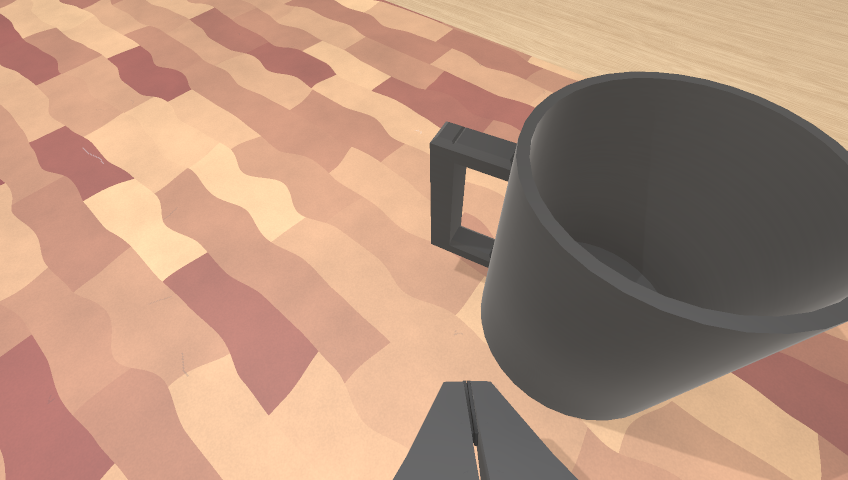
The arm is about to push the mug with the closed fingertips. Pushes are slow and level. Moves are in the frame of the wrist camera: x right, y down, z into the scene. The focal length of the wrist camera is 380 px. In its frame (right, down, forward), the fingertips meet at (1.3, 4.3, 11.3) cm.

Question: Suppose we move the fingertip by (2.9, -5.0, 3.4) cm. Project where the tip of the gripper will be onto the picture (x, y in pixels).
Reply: (532, 222)

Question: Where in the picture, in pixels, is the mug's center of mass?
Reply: (592, 268)

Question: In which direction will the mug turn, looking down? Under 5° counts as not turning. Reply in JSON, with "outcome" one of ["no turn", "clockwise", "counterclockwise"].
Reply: {"outcome": "clockwise"}

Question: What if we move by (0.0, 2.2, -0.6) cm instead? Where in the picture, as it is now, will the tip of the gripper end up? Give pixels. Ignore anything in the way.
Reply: (469, 471)
